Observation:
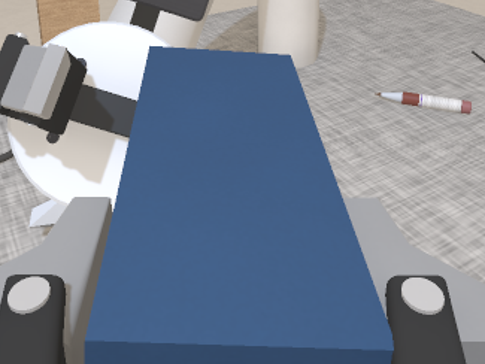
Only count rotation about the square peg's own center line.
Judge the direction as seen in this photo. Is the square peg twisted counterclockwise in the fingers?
no

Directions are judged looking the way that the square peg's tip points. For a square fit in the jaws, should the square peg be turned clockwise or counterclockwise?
counterclockwise

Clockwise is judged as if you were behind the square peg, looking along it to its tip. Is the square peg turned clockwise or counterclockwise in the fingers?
clockwise
